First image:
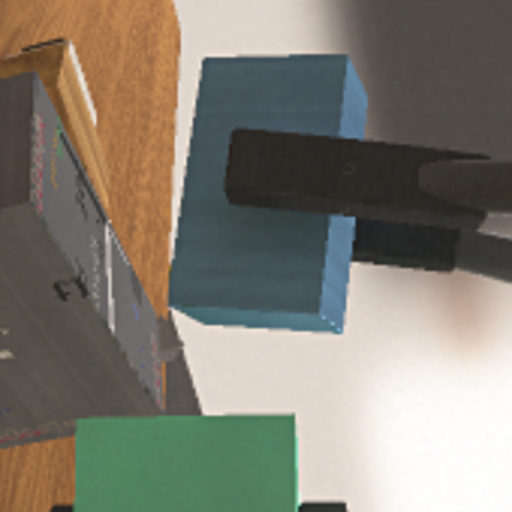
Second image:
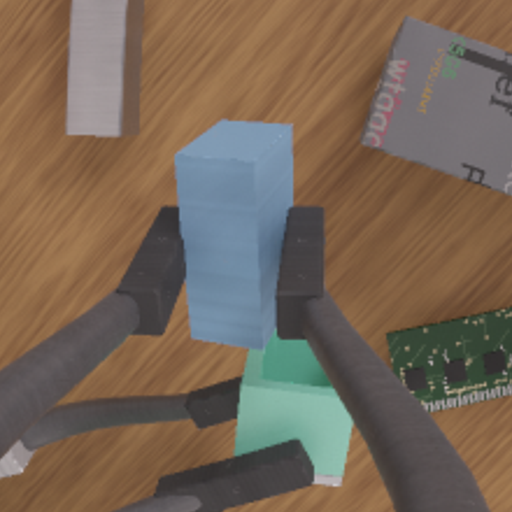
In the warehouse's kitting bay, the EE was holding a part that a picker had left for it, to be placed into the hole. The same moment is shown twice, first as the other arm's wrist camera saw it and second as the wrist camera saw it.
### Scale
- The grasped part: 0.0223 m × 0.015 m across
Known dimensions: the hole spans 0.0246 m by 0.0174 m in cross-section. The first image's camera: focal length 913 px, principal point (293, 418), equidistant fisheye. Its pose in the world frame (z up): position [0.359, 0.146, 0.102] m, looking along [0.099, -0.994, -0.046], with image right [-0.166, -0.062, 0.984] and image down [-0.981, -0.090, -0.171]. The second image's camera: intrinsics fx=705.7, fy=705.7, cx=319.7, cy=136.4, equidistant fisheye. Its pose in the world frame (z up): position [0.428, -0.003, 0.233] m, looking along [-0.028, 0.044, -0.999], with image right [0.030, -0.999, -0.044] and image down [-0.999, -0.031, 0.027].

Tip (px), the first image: (256, 320)
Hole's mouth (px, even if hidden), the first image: (194, 431)
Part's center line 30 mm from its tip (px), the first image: (281, 126)
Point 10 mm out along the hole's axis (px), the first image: (195, 369)
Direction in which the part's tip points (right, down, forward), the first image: [-0.11, 0.99, -0.06]
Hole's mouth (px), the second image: (301, 357)
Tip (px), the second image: (246, 315)
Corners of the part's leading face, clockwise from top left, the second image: (231, 285), (295, 294), (263, 350), (191, 338)
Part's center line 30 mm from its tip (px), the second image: (238, 181)
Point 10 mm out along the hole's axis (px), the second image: (307, 318)
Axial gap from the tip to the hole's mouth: 14 mm
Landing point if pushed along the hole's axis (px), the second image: (240, 372)
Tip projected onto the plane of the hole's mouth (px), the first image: (257, 412)
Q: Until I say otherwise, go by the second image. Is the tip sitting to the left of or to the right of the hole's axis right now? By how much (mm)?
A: Left, 13 mm
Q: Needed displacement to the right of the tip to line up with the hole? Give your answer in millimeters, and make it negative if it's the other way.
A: 13
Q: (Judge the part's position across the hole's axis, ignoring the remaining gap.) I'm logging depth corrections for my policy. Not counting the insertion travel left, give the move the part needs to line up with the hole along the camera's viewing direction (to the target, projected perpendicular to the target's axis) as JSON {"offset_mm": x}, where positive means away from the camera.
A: {"offset_mm": 10}
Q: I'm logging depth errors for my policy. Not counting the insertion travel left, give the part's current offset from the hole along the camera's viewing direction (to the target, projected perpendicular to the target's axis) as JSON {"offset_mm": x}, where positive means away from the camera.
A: {"offset_mm": -10}
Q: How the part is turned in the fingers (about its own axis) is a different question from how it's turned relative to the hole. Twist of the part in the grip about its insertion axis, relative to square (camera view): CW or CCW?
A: CW
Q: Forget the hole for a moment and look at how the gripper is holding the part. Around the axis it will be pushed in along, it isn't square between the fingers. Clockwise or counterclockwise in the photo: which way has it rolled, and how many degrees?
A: clockwise, 14 degrees
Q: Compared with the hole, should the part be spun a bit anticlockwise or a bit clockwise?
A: anticlockwise
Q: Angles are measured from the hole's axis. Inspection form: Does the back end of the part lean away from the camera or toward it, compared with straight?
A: The back end leans 8° toward the camera.
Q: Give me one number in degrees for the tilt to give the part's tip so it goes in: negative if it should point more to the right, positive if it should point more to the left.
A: +8°
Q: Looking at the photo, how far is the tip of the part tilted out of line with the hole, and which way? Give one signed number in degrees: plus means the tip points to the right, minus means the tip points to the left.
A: 8°
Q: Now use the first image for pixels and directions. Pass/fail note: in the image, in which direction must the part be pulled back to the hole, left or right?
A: Left
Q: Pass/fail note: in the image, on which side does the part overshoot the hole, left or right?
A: Right
